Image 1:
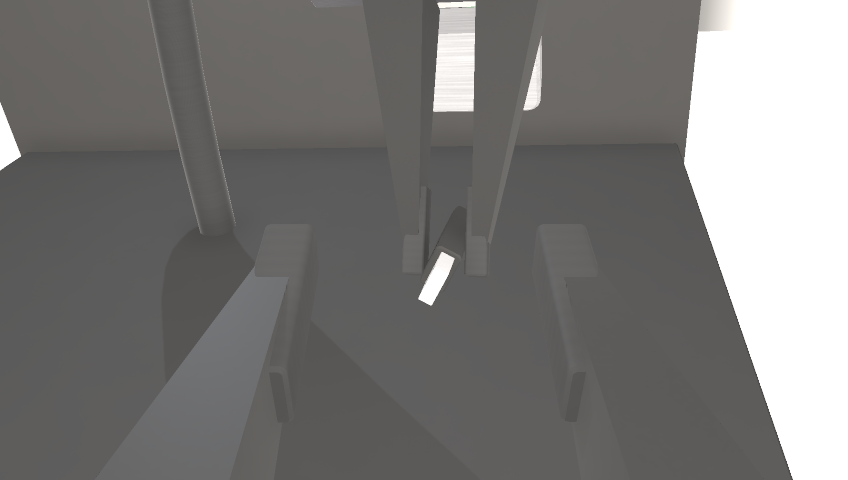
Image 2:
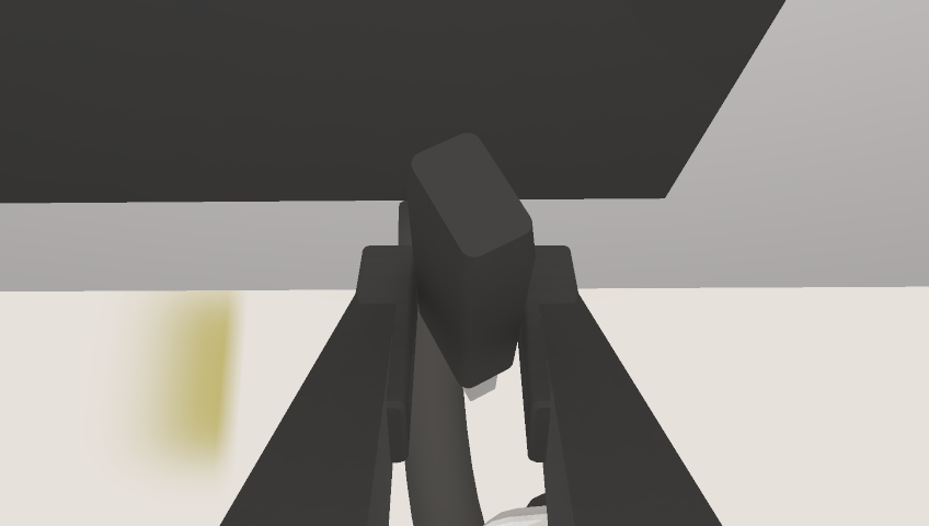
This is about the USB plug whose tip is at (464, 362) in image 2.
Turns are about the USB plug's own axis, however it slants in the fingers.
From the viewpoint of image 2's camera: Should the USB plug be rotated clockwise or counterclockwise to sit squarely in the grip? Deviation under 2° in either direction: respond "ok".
Clockwise
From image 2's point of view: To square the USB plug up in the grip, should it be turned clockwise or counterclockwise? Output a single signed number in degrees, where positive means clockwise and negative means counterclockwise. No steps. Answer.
28
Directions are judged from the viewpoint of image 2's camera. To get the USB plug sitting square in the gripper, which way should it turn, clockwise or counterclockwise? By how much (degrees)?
Clockwise, 28°
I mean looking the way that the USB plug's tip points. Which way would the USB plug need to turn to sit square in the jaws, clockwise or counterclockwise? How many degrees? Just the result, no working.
Clockwise, 28°
